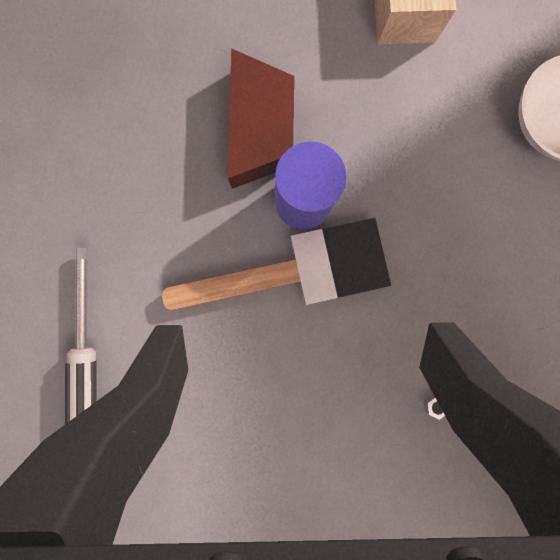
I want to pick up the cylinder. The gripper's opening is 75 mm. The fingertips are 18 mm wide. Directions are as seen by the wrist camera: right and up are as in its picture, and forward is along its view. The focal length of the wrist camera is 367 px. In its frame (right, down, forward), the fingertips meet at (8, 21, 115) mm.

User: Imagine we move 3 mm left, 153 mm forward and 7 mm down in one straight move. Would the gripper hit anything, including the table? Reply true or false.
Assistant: false
